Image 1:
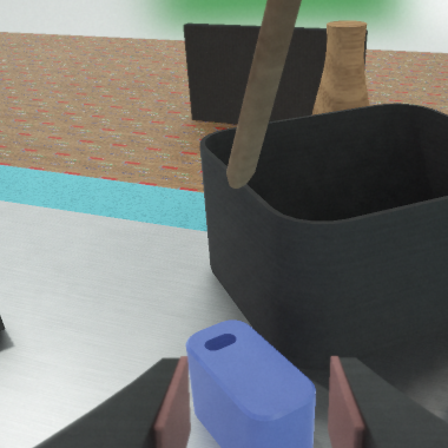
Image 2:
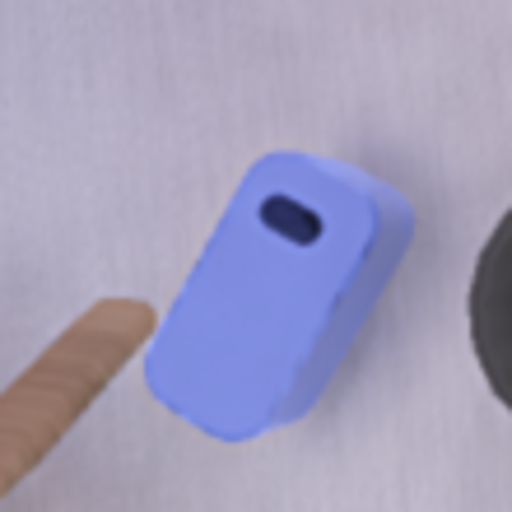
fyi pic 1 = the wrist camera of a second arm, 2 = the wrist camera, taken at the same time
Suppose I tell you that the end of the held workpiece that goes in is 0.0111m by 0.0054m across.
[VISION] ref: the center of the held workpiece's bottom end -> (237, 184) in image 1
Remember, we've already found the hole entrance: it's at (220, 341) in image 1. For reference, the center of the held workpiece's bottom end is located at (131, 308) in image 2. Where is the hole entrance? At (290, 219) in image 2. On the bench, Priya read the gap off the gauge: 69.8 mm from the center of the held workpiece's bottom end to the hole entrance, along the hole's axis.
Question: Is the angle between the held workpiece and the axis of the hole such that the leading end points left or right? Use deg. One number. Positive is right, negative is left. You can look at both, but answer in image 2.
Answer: -2

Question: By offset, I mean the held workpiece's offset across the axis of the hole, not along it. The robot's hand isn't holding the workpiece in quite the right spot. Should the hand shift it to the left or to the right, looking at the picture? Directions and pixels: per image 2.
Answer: It should shift it to the right.

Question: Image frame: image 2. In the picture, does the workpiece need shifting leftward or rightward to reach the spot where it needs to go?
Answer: It needs shifting rightward.

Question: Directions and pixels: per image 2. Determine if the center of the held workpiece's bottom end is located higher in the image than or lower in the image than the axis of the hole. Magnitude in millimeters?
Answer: lower, 15.0 mm

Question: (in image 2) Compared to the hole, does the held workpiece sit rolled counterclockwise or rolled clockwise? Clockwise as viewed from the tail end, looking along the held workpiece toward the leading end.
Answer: counterclockwise

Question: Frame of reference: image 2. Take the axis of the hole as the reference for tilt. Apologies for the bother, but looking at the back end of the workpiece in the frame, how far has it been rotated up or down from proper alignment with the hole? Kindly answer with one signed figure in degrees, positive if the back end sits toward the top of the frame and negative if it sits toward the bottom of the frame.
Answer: -17°
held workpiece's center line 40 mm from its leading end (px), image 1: (273, 45)
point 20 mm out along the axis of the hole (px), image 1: (217, 299)
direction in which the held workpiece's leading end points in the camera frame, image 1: [-0.25, 0.72, 0.65]
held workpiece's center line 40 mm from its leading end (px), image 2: (41, 404)
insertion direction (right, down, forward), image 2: [0.50, 0.00, 0.87]
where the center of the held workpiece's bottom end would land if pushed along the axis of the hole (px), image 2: (255, 296)
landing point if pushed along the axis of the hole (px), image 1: (246, 362)

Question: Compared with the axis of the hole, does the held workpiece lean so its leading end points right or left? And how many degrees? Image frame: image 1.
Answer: left, 15°
